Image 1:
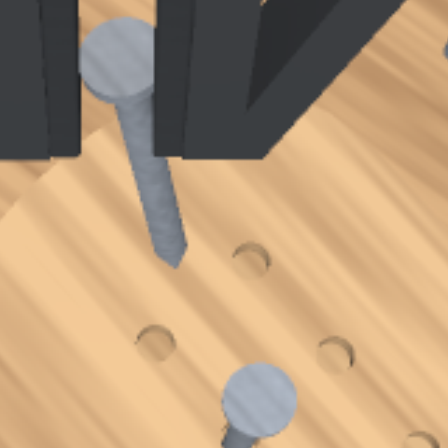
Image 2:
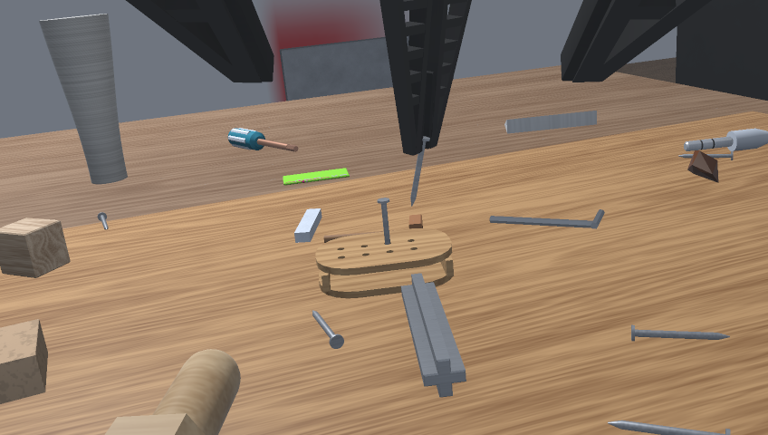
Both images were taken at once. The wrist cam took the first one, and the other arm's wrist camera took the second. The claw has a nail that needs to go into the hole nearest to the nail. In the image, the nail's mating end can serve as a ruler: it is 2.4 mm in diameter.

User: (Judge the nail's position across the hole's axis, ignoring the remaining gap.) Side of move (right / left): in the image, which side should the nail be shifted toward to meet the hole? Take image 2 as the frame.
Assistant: Left

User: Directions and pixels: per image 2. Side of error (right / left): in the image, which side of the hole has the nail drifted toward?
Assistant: Right

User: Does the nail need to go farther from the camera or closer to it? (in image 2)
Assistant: Farther from the camera, by 2.4 mm.

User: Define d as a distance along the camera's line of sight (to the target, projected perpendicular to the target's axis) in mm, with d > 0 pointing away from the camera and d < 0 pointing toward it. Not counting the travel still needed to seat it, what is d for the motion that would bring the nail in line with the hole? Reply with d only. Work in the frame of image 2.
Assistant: 2.4

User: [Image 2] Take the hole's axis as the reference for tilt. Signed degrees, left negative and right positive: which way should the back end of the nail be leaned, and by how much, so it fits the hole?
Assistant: -14.2°
